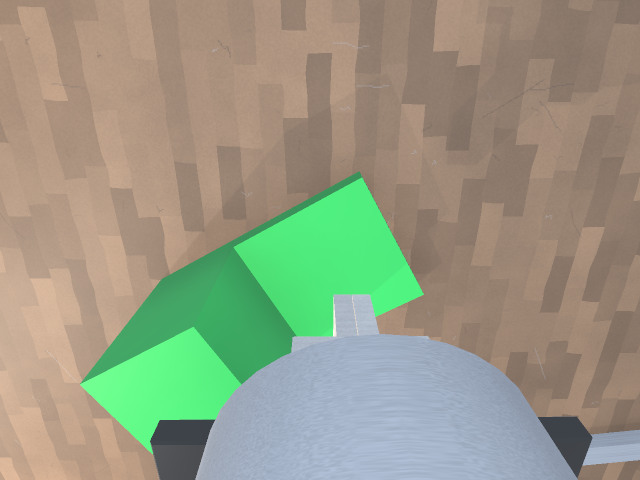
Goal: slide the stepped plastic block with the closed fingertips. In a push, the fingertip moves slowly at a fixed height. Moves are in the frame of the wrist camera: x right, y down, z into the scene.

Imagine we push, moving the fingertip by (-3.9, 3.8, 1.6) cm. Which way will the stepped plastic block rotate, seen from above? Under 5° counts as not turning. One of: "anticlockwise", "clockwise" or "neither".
clockwise

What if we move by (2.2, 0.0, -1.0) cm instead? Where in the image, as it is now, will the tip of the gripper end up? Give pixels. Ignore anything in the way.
(427, 326)

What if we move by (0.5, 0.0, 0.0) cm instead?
(365, 318)

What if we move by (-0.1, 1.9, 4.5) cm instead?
(340, 341)

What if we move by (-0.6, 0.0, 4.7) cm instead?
(329, 297)

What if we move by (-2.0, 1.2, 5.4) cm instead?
(298, 319)

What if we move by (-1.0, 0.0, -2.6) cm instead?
(318, 340)

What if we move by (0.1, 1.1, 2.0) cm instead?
(350, 338)
